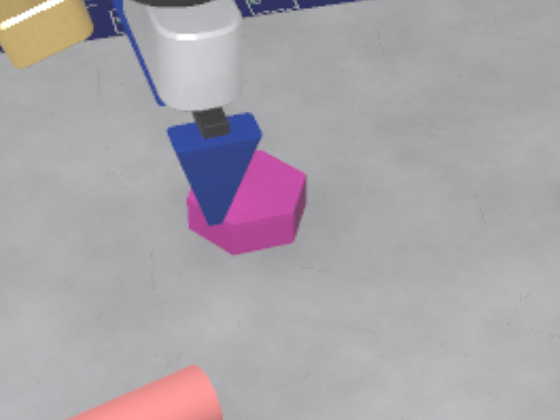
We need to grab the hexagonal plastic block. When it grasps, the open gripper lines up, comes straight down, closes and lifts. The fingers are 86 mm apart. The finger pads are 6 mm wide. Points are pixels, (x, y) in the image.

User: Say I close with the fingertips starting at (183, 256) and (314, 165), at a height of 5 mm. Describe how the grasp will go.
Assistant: It's held firmly, and lifts cleanly.
